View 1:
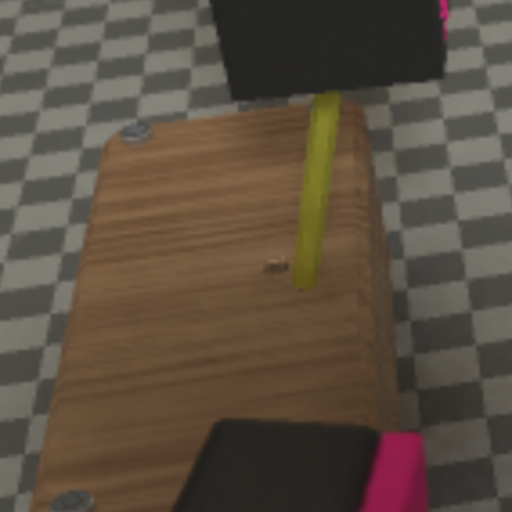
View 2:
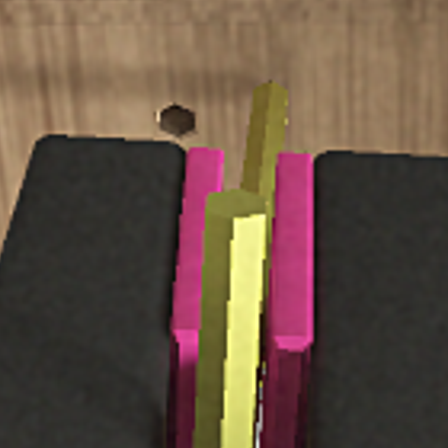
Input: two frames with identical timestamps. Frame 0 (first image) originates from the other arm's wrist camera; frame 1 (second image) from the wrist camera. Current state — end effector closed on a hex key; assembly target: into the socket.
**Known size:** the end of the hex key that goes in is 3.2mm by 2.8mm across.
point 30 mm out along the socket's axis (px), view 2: (146, 400)
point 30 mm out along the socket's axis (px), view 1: (230, 54)
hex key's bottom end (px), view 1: (304, 284)
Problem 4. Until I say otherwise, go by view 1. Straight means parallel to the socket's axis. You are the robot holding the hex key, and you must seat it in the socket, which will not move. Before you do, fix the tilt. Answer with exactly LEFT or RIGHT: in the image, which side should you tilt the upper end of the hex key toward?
LEFT
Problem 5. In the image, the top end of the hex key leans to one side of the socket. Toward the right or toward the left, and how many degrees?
Toward the right, 15°
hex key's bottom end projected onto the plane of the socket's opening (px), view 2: (271, 84)
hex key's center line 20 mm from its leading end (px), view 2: (257, 211)
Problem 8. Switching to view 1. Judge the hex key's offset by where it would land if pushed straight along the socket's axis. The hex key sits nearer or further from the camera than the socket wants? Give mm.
Nearer, 8.5 mm.
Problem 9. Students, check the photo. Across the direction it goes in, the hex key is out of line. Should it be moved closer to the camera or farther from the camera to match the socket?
Farther
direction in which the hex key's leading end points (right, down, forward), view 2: [0.08, -0.30, 0.95]
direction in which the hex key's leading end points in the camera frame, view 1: [-0.18, 0.88, 0.43]
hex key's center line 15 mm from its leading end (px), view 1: (317, 177)
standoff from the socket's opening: 1.6 mm
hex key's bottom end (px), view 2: (270, 97)
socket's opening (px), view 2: (175, 122)
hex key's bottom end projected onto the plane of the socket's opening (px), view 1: (306, 296)
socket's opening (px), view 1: (275, 266)
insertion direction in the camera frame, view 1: [0.08, 0.87, 0.49]
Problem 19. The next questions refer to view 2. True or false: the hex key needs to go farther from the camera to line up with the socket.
True
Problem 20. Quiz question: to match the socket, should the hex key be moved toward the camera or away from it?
Away from it
